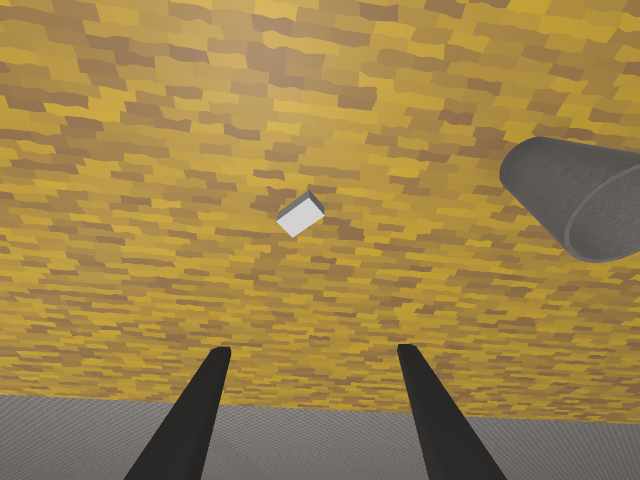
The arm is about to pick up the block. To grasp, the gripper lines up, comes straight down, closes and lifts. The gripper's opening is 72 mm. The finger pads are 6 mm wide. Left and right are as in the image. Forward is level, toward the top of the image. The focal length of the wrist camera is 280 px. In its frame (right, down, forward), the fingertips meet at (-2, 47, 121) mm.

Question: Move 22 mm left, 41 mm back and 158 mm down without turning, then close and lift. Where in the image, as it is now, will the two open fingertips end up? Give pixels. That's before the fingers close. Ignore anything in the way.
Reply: (255, 235) and (328, 234)

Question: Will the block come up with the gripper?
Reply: No.
